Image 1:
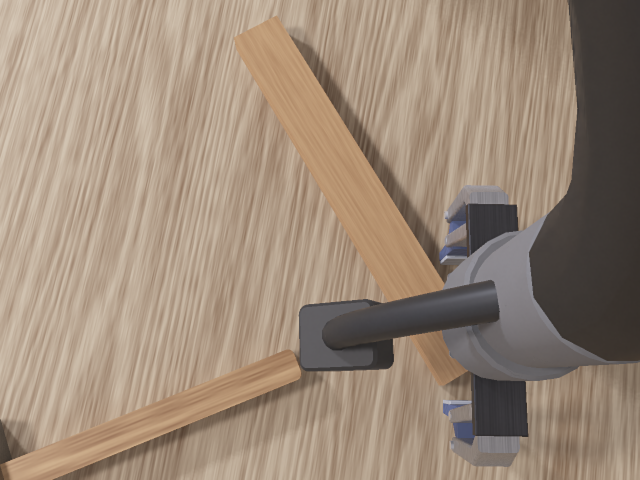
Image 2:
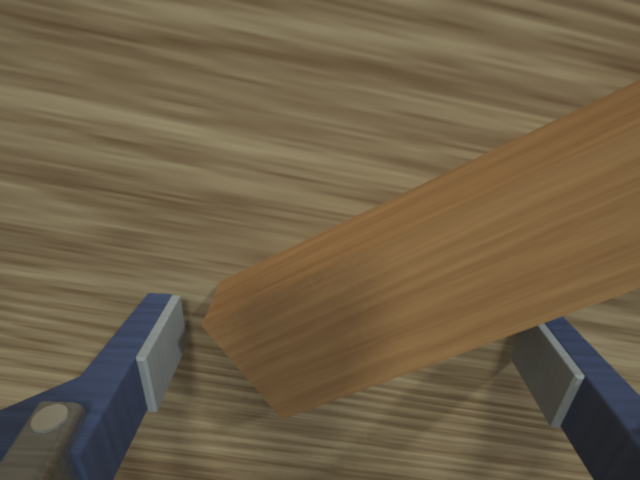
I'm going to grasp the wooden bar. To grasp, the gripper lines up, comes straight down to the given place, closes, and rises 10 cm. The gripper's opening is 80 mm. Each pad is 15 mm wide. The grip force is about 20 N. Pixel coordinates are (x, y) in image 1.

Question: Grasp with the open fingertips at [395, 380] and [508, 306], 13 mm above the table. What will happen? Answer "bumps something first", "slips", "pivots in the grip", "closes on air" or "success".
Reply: success
